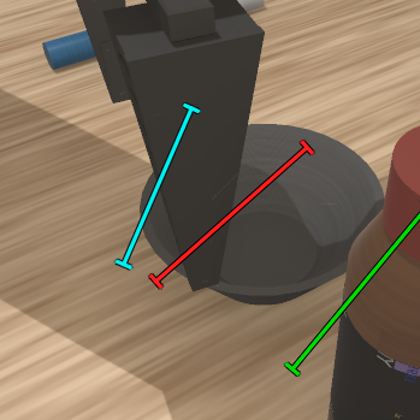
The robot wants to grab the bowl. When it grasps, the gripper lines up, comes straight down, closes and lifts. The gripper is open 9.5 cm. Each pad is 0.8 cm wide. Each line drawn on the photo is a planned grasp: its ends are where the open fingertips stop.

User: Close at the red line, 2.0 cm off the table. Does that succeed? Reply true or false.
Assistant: true
